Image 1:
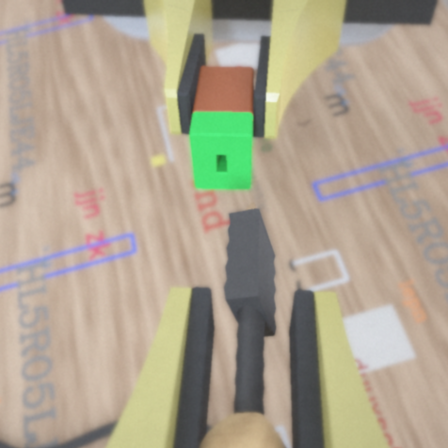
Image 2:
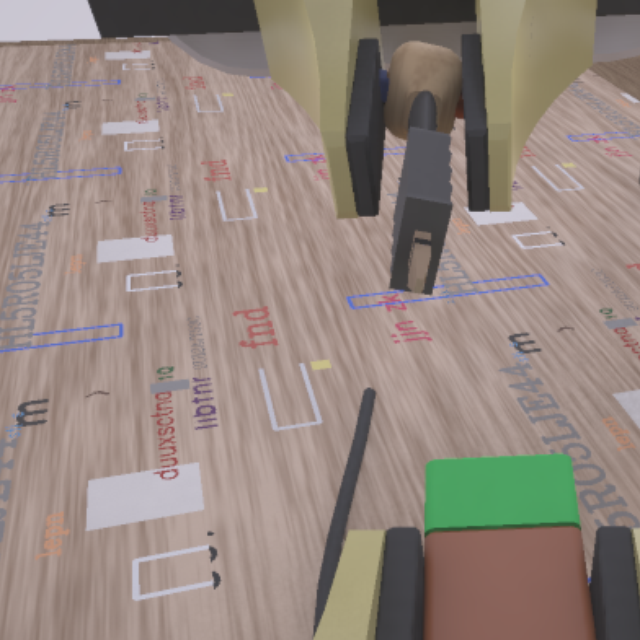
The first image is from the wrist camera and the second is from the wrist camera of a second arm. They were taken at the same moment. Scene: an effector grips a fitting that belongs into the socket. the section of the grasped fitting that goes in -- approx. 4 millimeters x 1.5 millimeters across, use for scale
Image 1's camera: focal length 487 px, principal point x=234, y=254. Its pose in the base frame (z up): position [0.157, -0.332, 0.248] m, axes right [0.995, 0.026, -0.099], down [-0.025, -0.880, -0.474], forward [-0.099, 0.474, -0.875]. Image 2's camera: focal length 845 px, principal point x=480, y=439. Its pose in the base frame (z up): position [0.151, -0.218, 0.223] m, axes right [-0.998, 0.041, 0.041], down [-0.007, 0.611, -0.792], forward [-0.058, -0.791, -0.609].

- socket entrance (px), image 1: x=221, y=164
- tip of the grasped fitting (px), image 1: x=253, y=206
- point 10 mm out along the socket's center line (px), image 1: x=218, y=200
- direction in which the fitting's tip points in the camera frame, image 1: [0.04, -0.78, 0.62]
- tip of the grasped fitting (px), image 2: x=418, y=286
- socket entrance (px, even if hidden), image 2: x=499, y=506
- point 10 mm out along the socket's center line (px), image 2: x=494, y=421
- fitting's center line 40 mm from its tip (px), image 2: x=423, y=89
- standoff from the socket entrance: 19.7 mm
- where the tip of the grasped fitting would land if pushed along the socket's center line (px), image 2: x=415, y=444
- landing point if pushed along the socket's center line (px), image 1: x=255, y=127

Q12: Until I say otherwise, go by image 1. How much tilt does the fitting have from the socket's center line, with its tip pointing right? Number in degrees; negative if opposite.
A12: 0

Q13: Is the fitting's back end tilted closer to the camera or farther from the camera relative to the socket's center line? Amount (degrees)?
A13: farther, 1 degree

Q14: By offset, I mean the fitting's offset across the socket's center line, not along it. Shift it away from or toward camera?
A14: Away

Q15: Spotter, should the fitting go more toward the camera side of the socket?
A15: No

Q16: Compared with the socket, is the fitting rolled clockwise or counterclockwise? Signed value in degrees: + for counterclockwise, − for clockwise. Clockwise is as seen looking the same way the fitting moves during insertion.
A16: 15

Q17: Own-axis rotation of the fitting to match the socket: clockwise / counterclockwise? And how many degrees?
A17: clockwise, 15 degrees

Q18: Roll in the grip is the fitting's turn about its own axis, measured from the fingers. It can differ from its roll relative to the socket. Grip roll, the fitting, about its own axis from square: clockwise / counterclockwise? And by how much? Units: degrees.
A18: counterclockwise, 15 degrees

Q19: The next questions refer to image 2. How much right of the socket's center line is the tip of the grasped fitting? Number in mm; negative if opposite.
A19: -6.8

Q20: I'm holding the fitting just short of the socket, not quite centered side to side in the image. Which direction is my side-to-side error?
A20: Leftward.

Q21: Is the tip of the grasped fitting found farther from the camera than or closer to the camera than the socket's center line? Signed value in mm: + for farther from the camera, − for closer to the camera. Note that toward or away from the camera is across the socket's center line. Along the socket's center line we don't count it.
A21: -8.4

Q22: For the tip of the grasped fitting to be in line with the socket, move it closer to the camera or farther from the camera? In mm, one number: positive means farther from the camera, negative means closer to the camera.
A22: 8.4

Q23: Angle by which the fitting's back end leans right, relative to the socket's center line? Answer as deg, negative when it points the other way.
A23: 0
